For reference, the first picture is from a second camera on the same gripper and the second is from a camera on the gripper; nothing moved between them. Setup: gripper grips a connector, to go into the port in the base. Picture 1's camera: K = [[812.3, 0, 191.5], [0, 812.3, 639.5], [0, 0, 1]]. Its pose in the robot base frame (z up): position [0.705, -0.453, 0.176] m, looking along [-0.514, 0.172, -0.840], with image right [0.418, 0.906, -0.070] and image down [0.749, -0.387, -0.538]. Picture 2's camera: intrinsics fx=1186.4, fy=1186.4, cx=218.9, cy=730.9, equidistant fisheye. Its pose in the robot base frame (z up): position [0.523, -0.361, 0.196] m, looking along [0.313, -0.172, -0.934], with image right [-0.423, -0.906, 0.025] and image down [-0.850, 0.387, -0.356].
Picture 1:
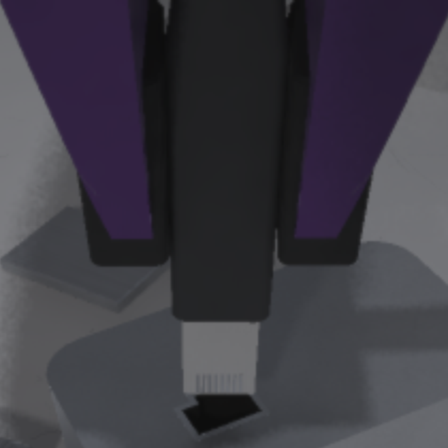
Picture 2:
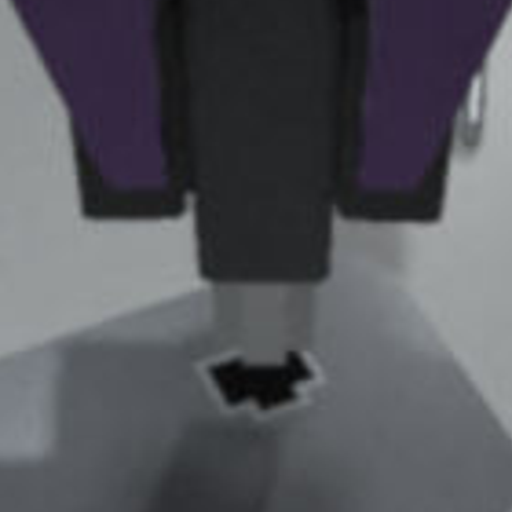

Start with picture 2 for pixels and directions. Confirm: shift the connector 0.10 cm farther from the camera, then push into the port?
Not yet. That move goes the wrong way. Swing the connector's upper end 3° right, pivoting on its tip. Twist it 27° counterclockwise, as seen from its upper end. Move the connector 0.10 cm closer to the camera. Then guide it straight in.
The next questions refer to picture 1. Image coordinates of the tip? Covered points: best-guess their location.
[219, 381]
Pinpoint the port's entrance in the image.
[221, 410]
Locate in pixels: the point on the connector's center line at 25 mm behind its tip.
[222, 235]
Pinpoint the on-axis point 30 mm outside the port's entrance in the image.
[213, 248]
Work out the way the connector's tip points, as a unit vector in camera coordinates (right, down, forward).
[0.01, 0.56, 0.83]
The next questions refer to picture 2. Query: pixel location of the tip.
[264, 330]
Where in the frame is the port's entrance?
[260, 372]
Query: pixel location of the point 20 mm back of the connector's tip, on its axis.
[263, 216]
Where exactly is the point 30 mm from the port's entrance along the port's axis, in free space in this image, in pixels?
[275, 201]
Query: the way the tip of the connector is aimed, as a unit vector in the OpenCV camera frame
[0.04, 0.33, 0.94]
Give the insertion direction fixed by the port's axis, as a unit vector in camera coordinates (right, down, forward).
[-0.02, 0.36, 0.93]
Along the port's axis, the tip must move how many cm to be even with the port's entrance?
0.72 cm
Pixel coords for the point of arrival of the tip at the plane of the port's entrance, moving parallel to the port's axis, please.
[261, 366]
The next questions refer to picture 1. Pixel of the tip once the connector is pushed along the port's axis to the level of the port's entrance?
[220, 414]
